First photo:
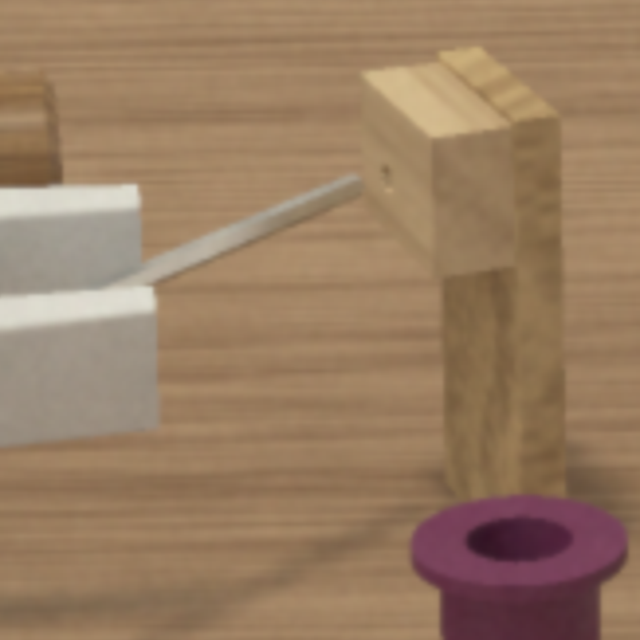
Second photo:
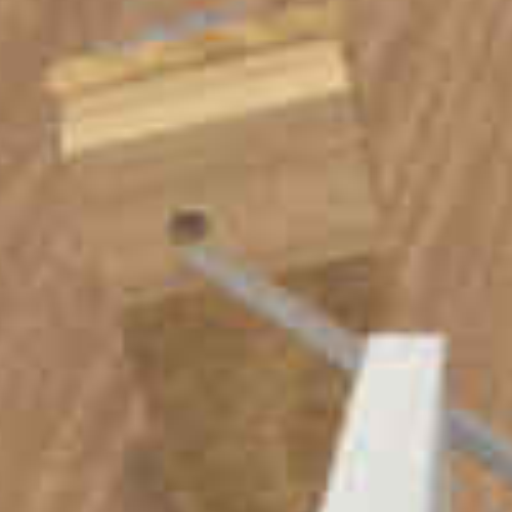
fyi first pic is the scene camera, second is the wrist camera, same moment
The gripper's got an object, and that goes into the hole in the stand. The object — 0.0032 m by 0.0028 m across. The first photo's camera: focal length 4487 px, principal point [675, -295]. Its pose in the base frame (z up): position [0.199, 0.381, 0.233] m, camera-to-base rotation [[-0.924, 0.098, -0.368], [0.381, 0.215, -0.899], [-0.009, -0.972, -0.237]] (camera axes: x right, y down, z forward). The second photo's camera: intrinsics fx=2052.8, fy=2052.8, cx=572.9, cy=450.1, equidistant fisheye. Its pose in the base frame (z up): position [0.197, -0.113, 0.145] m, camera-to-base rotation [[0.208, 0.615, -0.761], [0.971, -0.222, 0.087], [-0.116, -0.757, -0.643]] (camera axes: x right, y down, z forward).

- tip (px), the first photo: [357, 185]
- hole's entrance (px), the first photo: [386, 178]
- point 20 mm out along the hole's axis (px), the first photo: [233, 200]
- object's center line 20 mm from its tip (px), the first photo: [247, 232]
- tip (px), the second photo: [198, 251]
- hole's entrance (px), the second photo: [189, 229]
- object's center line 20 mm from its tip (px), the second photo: [324, 336]
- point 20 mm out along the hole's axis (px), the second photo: [202, 350]
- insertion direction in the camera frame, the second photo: [-0.21, -0.61, 0.76]
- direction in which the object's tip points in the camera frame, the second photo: [-0.67, -0.43, 0.61]
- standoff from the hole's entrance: 4 mm
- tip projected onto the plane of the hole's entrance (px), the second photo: [196, 228]
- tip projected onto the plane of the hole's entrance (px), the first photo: [388, 180]
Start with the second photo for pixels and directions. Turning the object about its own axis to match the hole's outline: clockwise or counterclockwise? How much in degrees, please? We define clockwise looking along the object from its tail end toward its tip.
Hard to tell from this view: somewhere between 27.0° clockwise and 13.0° counterclockwise. A closer look or another angle would help.
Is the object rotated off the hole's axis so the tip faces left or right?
left
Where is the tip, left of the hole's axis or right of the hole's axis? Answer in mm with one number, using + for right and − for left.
1
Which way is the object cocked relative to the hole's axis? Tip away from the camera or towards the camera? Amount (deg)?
3.6° away
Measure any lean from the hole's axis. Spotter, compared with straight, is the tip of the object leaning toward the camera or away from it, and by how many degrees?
Away from the camera, 3.6°
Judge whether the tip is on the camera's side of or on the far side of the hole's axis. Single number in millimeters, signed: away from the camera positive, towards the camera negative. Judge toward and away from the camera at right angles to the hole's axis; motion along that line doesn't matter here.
0
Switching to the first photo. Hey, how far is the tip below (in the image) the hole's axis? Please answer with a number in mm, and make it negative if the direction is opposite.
0
